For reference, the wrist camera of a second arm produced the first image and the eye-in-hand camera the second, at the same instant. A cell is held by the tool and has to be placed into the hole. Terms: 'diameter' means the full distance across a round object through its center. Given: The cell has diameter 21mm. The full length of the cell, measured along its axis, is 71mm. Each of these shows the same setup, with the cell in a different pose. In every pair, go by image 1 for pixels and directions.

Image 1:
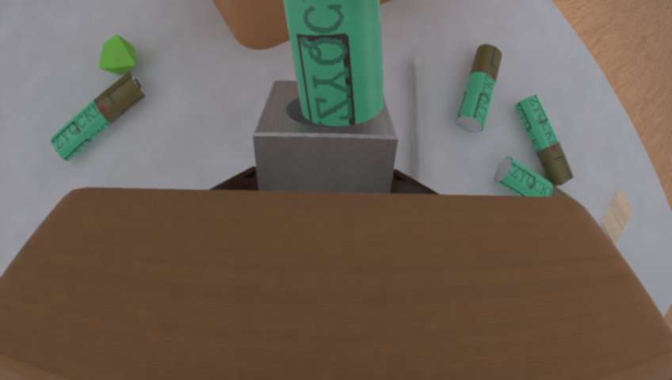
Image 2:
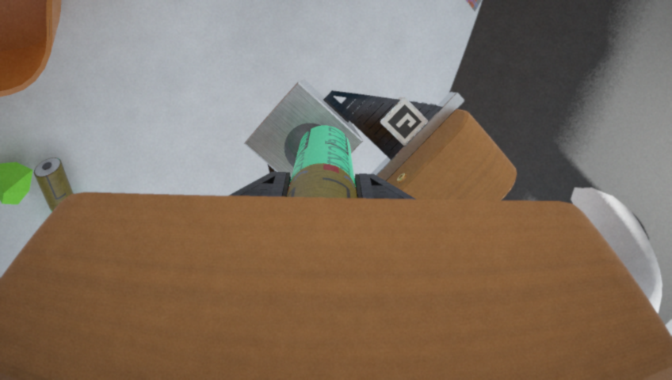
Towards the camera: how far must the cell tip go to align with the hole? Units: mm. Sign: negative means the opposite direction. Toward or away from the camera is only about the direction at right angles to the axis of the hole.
-4.5
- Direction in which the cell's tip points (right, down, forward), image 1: [0.09, 0.74, 0.66]
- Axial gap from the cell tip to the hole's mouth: 3.0 mm

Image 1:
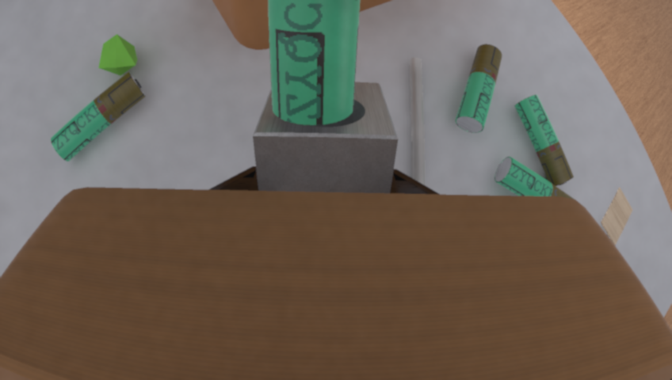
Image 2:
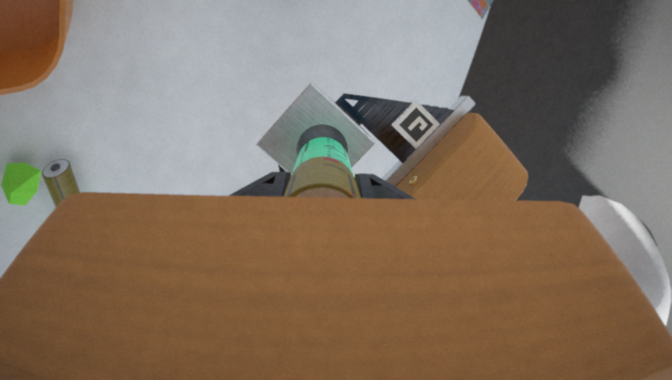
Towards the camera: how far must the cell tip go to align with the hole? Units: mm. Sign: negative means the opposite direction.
-3.5
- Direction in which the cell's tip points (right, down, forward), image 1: [-0.04, 0.79, 0.61]
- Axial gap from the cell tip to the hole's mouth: 1.8 mm

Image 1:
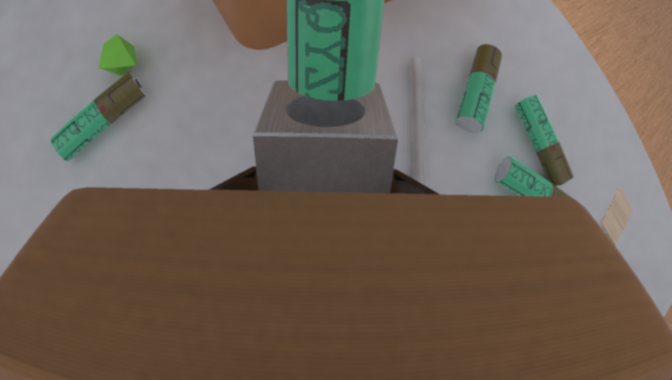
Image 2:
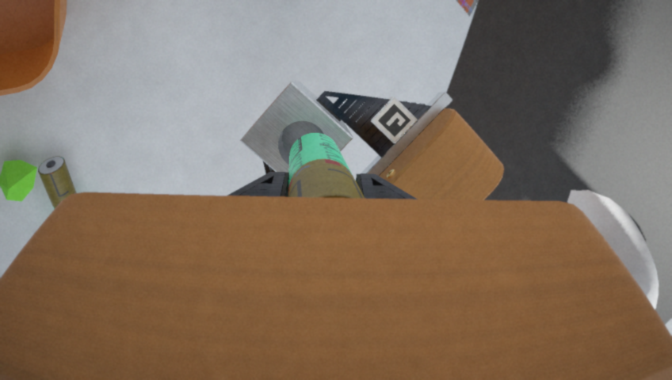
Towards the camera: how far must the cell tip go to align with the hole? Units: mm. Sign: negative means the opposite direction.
-6.4
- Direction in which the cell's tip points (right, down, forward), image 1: [-0.05, 0.73, 0.68]
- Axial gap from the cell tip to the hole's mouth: 10.4 mm

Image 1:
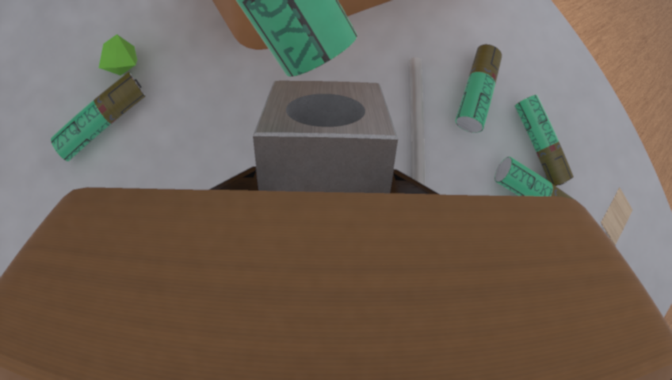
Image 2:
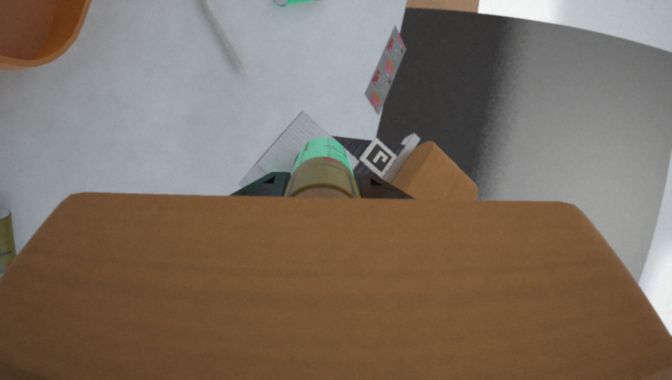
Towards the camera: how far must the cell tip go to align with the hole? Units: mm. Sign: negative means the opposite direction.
1.6
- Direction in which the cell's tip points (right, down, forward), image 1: [0.48, 0.69, 0.54]
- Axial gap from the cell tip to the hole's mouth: 14.8 mm

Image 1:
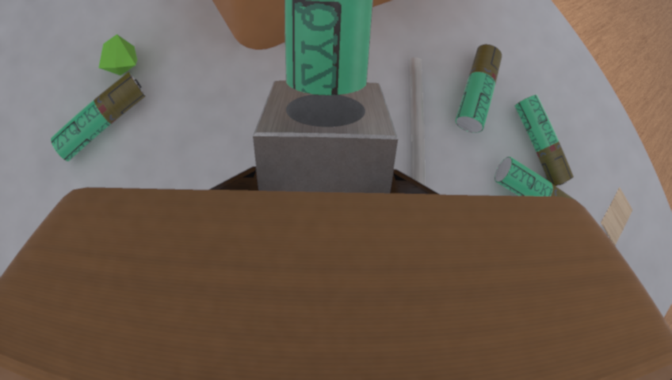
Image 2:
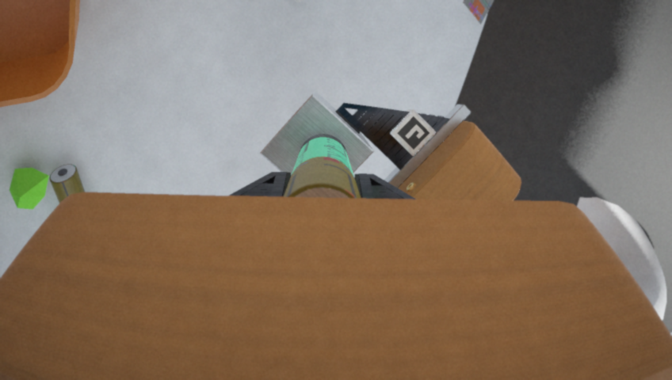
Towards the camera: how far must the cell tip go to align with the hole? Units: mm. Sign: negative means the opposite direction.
0.0
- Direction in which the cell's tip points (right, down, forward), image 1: [-0.04, 0.79, 0.61]
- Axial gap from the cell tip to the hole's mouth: 8.1 mm
